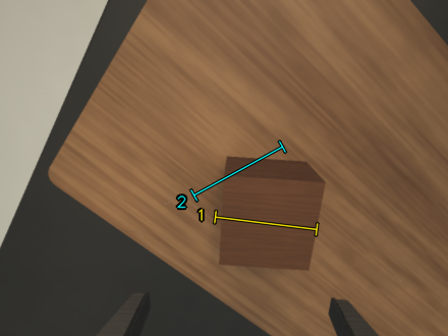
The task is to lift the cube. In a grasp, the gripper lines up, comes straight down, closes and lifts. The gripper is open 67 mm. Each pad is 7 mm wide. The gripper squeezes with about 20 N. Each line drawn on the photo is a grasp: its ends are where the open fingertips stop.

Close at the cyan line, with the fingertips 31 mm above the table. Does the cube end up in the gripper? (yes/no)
no
